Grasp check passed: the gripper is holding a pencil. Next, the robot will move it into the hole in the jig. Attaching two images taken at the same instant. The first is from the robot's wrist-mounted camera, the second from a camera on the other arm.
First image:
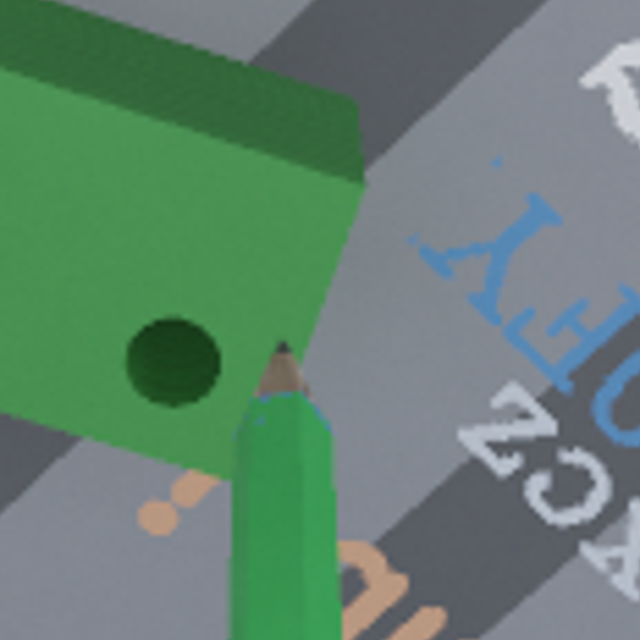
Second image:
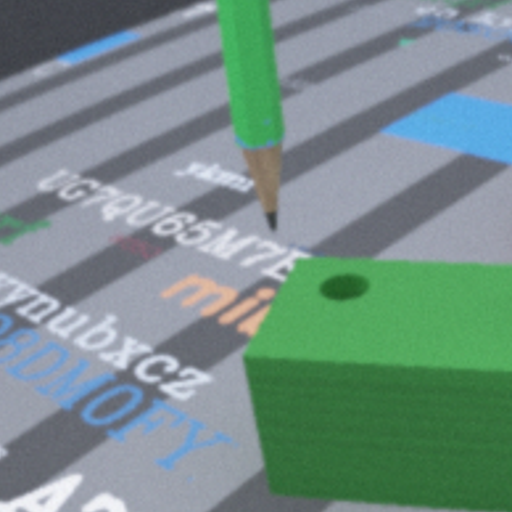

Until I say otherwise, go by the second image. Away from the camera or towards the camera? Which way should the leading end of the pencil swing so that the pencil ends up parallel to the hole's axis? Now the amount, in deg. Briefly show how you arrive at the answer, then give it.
If it were straight, the pencil would be seen about 63° from end-on
It's seen about 69° from end-on
Its tail end leans 69 - 63 = 6° away from the camera, so its leading end points towards the camera
Answer: Away, 6°
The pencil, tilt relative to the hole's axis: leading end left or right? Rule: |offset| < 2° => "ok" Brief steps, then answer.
Leading end at (273, 231)
30 mm back along its center line: (250, 65)
If it were straight, that would be at (251, 69)
The difference has a component of 0.8 px left
At about 6.02 px/mm, that's 0.8 / 6.02 = 0.1 mm
Its tail end leans asin(0.1 / 30) = 0° that way
Answer: ok
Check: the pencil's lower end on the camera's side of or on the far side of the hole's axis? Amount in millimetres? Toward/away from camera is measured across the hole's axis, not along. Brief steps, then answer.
The second image: leading end at (273, 231), hole at (344, 287)
The first image: leading end at (282, 343), hole at (173, 362)
Let g be the gap along the axis, d the offset away from the second image's camera, and s the offset to the right in the second image
s ≈ -11.6 mm
In the second image it looks 11.1 mm out along the axis: 0.86 g + 0.5 d + 0.02 s = 11.1
In the first image it looks -3.1 mm out along the axis: 0.39 g + 0.91 d + 0.14 s = -3.1
Solving: g = 18.8 mm, d = -9.7 mm
Answer: Camera's side, 9.7 mm
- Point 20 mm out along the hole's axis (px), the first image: (162, 443)
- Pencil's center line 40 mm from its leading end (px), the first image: (284, 580)
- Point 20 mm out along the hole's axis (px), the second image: (333, 193)
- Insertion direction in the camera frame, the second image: [0.04, 0.86, 0.51]
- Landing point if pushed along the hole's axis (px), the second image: (287, 321)
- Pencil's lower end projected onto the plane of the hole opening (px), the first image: (282, 275)
